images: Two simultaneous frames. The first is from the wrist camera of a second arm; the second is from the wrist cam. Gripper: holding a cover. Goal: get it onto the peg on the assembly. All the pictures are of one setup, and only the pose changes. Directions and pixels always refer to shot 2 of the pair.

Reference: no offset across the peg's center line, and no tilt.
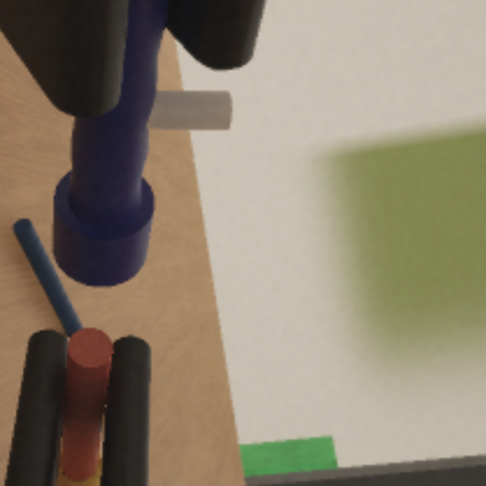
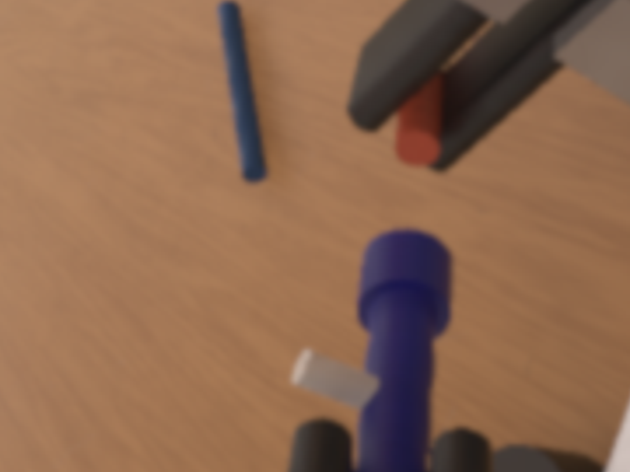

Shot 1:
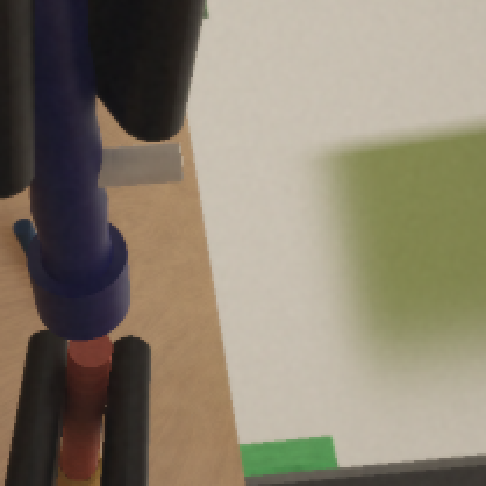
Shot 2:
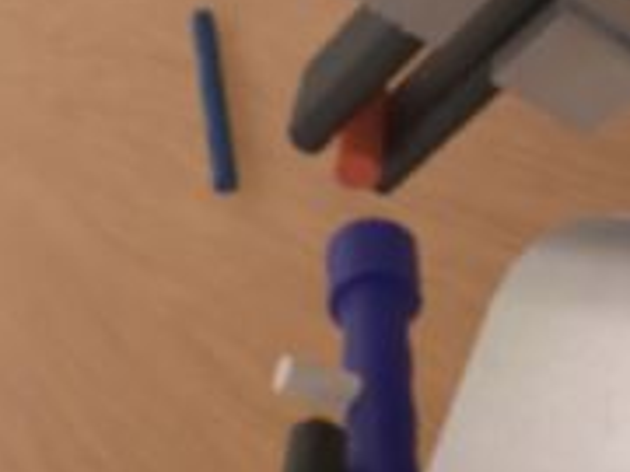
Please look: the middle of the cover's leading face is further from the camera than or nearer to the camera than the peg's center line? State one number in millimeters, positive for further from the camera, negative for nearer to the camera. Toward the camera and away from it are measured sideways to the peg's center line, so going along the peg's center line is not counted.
-3

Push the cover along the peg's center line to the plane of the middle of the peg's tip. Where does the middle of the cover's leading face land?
(382, 158)

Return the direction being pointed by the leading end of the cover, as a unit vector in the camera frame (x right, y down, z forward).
[-0.06, -0.65, 0.76]
